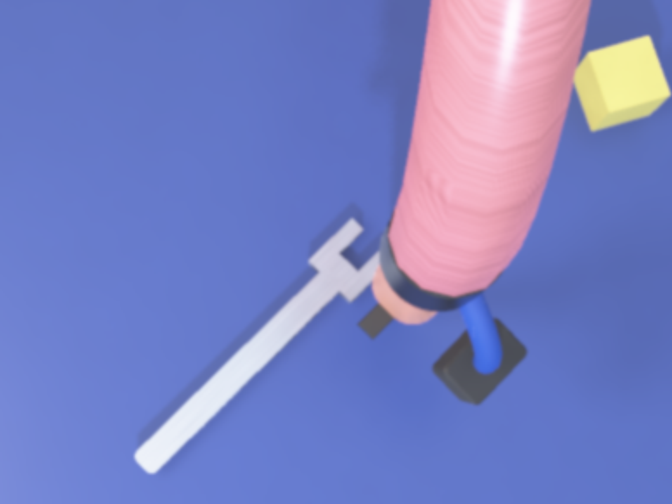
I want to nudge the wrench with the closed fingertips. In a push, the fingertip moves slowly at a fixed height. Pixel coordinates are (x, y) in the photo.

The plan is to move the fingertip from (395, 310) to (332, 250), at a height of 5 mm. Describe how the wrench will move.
It slides, and turns counterclockwise by about 15° (seen from above).
